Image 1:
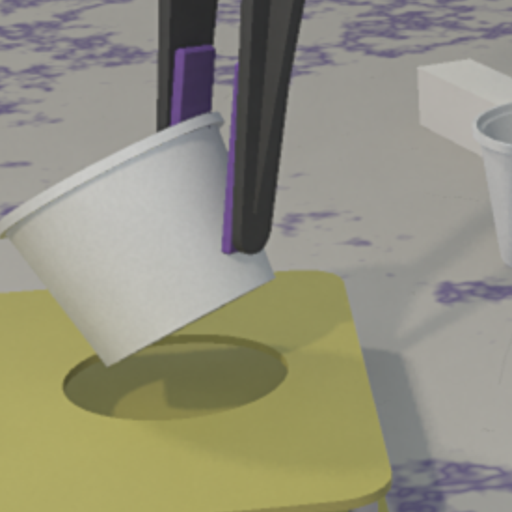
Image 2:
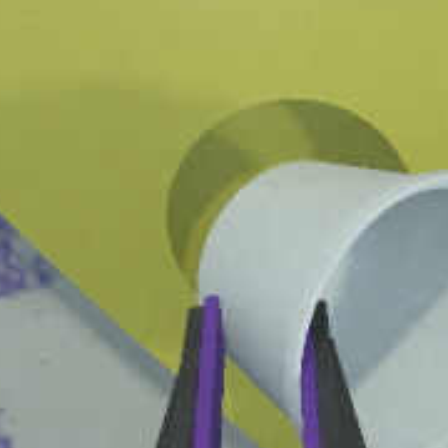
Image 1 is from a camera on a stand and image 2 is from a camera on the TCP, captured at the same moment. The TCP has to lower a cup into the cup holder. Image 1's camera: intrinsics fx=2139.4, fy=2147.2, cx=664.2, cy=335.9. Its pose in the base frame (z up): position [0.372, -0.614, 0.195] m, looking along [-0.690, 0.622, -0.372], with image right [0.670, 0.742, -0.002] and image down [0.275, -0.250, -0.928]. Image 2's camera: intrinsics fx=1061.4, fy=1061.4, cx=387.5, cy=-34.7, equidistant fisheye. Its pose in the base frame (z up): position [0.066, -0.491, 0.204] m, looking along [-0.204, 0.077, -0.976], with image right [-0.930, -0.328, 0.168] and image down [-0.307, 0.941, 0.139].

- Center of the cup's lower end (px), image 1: (192, 322)
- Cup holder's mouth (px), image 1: (176, 375)
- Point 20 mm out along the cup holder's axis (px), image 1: (167, 275)
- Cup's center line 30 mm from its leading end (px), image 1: (114, 181)
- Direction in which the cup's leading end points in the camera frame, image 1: [0.47, 0.88, 0.10]
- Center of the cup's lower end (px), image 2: (291, 266)
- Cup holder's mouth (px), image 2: (291, 219)
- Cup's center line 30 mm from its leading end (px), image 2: (419, 330)
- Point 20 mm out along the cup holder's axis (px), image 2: (303, 267)
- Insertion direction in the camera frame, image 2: [-0.17, -0.14, 0.98]
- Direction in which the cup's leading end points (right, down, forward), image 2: [-0.66, -0.09, 0.75]
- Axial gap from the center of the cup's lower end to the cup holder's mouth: 9.4 mm
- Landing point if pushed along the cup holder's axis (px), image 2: (286, 244)
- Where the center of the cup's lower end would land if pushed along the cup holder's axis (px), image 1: (196, 368)

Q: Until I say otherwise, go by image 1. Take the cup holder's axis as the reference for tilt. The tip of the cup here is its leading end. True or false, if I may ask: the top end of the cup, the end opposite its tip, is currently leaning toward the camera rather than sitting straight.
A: False

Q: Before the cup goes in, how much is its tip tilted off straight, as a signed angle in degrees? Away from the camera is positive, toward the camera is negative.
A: -21.8°

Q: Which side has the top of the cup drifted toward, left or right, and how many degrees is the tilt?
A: Left, 23.5°

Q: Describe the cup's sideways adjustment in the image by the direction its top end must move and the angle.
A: Right, 23.5°

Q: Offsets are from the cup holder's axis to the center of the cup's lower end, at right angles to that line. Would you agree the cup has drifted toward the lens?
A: No

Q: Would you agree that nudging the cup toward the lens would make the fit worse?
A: No

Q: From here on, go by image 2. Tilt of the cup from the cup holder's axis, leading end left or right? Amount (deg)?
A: Left, 31.3 degrees
